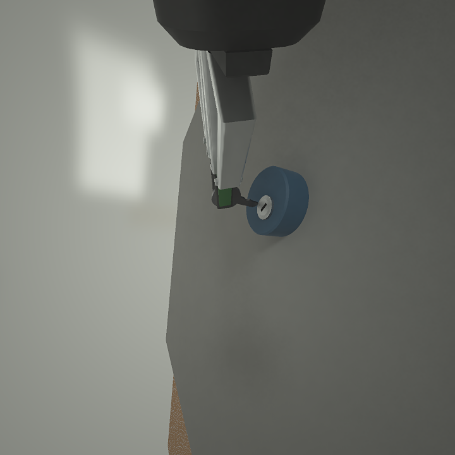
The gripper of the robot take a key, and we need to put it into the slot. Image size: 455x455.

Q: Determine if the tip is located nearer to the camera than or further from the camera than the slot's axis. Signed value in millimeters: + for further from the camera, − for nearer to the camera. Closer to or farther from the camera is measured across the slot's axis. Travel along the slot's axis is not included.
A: 11.1

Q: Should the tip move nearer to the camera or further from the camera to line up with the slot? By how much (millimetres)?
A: Nearer, 11.1 mm

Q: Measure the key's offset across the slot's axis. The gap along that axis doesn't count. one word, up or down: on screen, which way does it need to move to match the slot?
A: down

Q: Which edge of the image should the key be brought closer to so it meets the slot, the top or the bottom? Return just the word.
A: bottom

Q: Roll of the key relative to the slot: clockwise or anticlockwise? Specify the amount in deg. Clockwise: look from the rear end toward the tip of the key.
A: Unclear from this view: probably between 13° clockwise and 29° anticlockwise. I'd look again from closer, or from another side.

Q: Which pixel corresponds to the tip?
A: (257, 203)

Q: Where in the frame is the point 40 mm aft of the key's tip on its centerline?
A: (217, 194)

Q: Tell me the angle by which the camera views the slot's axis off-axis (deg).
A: 56°

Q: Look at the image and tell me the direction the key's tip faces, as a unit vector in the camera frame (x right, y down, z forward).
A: [0.92, 0.16, 0.35]

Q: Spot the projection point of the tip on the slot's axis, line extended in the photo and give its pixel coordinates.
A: (263, 207)

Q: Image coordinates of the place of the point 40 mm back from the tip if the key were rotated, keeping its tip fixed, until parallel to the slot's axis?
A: (217, 196)

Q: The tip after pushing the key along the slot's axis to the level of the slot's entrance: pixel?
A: (257, 203)
